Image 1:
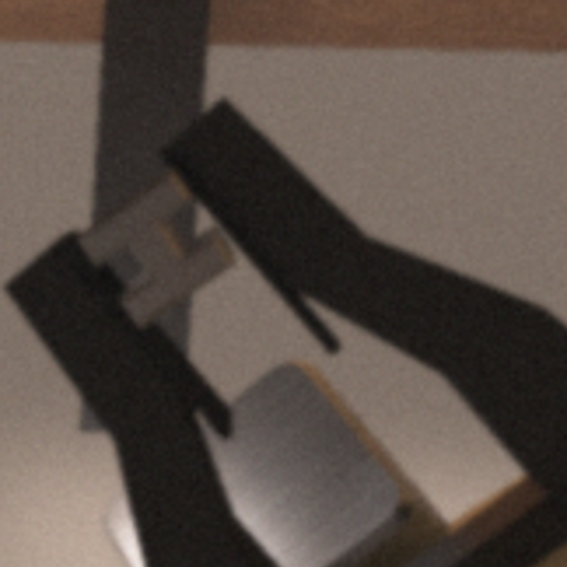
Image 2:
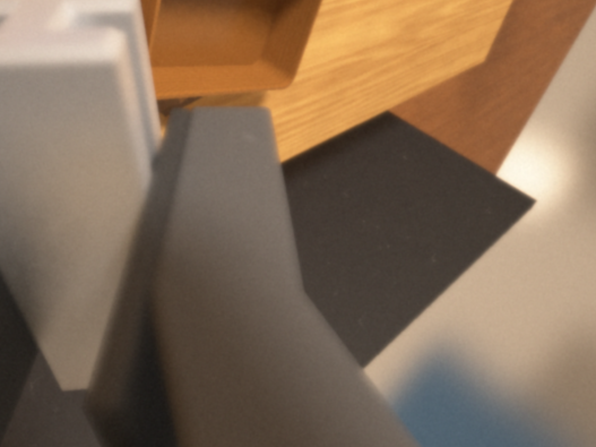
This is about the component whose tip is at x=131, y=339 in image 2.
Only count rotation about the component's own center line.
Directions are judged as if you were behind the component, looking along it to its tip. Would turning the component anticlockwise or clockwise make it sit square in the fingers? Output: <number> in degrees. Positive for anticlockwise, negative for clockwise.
-5
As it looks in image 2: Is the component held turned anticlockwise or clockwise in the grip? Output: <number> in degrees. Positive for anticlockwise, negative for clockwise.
+5
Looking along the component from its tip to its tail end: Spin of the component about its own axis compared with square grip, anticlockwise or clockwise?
clockwise
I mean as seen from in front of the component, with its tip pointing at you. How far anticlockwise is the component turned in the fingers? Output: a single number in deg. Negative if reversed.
-5
